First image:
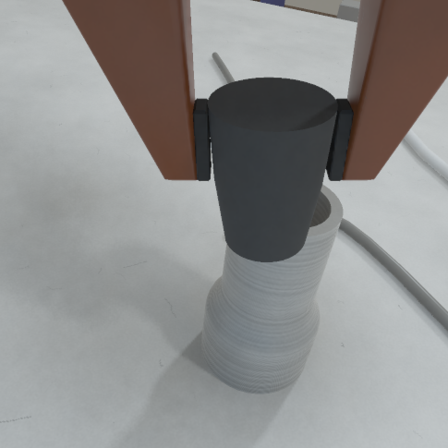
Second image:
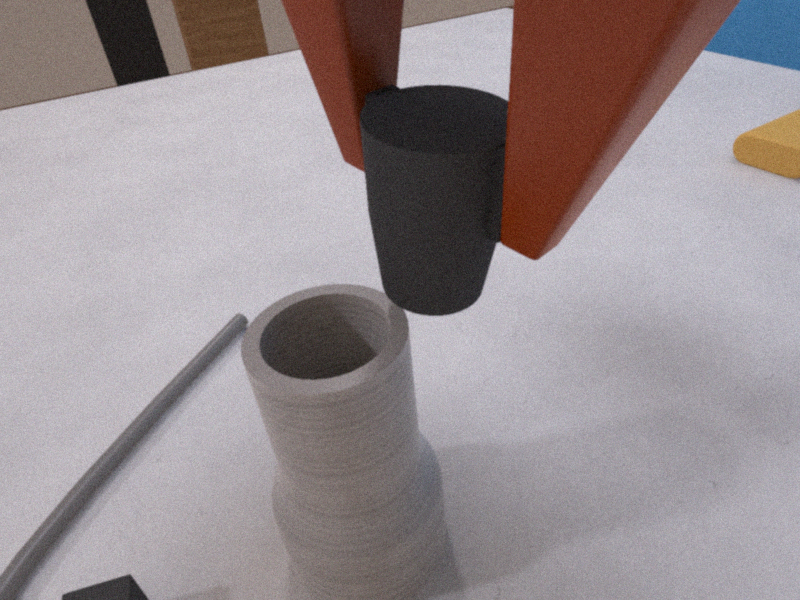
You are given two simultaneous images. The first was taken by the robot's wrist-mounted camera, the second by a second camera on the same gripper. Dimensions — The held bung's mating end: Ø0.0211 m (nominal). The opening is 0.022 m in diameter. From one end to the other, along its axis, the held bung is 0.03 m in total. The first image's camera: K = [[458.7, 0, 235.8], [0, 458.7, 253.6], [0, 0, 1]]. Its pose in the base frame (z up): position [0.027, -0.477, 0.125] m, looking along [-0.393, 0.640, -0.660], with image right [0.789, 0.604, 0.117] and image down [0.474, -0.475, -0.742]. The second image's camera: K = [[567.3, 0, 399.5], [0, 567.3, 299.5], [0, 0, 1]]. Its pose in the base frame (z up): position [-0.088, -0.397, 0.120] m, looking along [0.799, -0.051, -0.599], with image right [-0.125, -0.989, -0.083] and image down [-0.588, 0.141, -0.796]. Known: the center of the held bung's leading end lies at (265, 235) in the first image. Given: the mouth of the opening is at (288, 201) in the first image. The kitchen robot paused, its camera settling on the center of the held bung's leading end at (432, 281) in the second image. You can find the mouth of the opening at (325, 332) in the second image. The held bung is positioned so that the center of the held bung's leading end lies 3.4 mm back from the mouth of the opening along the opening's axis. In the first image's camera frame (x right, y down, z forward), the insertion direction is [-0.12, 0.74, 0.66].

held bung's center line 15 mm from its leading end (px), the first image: (268, 175)
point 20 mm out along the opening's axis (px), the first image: (305, 127)
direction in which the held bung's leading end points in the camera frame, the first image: [0.00, 0.75, 0.67]
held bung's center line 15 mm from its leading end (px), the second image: (436, 207)
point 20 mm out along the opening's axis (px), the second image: (303, 228)
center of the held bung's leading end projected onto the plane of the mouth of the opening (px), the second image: (433, 297)
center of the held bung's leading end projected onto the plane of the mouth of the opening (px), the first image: (262, 246)
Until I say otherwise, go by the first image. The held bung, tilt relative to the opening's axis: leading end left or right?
right
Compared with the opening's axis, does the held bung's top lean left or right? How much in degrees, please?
left, 7 degrees
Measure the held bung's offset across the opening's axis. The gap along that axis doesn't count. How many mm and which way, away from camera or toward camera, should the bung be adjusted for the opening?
19.7 mm away from the camera.
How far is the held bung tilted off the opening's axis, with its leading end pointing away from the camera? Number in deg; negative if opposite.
1
